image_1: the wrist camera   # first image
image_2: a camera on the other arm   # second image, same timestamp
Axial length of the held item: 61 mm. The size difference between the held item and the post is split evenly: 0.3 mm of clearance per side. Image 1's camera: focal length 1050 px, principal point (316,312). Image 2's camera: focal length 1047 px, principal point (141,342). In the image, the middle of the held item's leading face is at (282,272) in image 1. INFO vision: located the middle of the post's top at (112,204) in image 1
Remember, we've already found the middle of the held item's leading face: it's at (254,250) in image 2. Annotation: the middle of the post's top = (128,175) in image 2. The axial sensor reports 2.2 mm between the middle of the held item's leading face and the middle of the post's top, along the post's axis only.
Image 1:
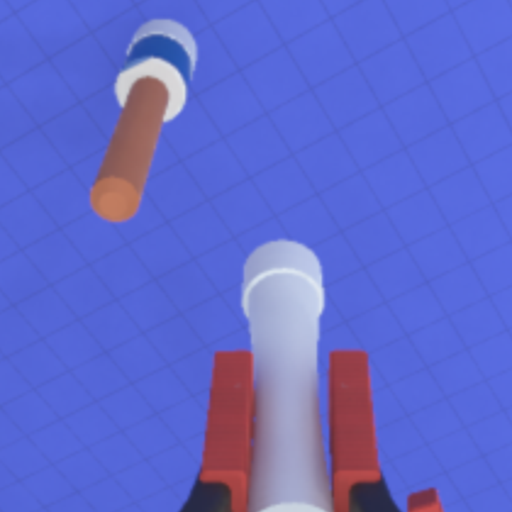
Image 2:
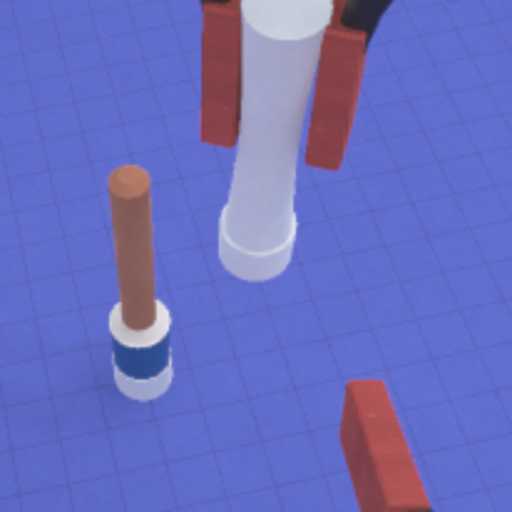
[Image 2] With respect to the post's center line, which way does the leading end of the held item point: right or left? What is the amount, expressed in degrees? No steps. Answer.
0.7 degrees left
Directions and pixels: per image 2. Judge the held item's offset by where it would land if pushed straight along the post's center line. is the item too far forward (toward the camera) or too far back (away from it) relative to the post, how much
too far forward, 19.5 mm
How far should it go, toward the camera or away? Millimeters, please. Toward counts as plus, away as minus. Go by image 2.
-19.5 mm
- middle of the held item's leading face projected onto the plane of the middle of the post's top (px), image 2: (253,257)
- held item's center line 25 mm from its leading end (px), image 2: (265,168)
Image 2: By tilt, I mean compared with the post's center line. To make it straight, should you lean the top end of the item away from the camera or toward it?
away
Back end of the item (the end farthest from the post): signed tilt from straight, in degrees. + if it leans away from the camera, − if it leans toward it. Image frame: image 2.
-3.7°
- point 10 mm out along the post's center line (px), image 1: (103,232)
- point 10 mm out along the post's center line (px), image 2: (125,140)
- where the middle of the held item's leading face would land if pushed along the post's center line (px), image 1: (282,266)
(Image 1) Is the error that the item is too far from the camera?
Yes
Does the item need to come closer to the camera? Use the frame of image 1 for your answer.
Yes.
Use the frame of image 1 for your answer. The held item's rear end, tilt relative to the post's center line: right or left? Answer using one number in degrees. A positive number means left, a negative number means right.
-2.3
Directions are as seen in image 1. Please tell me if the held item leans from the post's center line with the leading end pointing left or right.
left
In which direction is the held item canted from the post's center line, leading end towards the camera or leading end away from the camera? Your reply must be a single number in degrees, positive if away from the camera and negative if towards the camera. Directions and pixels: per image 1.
-2.9
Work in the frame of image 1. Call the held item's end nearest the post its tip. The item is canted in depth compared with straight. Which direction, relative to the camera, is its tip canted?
Toward the camera
